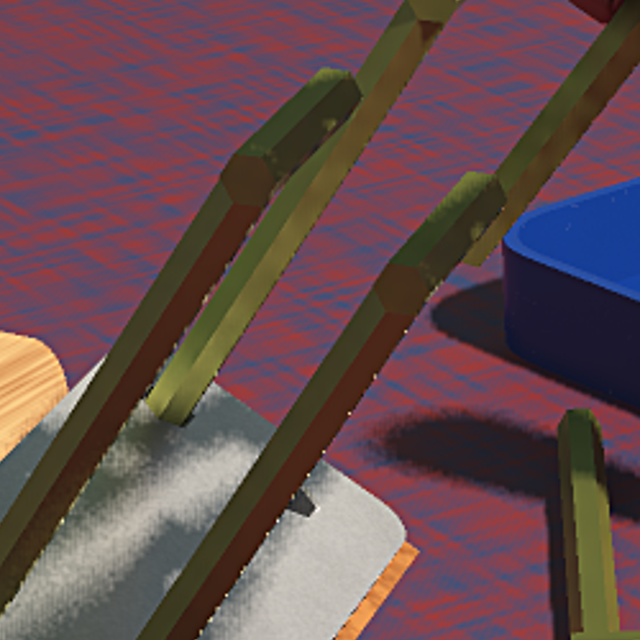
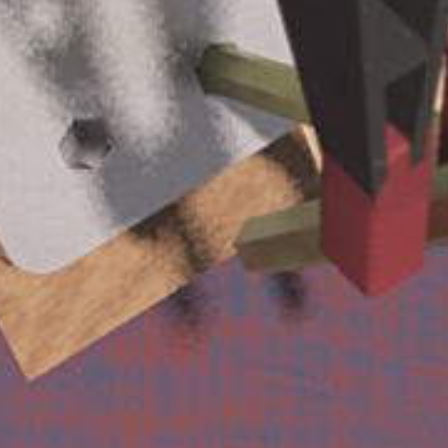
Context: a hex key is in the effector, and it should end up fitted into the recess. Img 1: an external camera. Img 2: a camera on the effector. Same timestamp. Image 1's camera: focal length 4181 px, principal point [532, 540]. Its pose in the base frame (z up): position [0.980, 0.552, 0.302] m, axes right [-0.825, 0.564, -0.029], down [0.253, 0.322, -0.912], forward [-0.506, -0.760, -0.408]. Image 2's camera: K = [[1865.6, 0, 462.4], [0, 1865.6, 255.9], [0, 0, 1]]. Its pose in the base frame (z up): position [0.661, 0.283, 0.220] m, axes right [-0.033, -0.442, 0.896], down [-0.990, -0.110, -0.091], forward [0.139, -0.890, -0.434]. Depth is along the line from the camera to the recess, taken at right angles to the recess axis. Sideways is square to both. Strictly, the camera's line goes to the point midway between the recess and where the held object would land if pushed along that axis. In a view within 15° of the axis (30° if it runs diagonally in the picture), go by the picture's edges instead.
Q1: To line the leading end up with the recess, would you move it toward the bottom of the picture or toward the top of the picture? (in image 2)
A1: Up

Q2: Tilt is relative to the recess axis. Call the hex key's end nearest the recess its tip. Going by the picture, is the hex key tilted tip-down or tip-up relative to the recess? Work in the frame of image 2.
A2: tip-down

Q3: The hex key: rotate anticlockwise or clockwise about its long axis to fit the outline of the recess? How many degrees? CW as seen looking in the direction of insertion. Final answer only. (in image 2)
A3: Anticlockwise, 2°

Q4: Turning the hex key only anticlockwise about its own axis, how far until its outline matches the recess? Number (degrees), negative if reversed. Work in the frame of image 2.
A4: 2

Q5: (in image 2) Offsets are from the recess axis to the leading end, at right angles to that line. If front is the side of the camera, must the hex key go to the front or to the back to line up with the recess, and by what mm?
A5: To the front, 2.6 mm.

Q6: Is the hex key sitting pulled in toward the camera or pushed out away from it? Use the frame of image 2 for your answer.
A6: Pushed out away from the camera, 2.6 mm.

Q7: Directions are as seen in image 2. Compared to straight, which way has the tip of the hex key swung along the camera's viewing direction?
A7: Away from the camera
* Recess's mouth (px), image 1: [294, 497]
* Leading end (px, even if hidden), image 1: [466, 247]
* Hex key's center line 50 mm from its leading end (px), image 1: [630, 34]
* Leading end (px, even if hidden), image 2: [260, 245]
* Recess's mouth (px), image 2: [87, 146]
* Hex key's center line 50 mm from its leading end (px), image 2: [414, 213]
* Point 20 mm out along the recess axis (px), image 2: [153, 176]
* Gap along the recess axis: 45.4 mm
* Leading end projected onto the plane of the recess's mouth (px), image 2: [97, 167]
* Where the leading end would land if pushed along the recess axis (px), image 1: [302, 488]

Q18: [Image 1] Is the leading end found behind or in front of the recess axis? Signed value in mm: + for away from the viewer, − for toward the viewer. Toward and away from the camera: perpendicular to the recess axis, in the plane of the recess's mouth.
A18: 3.3

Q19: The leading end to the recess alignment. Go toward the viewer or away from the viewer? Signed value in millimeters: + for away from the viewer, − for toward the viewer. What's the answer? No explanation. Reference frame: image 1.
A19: -3.3
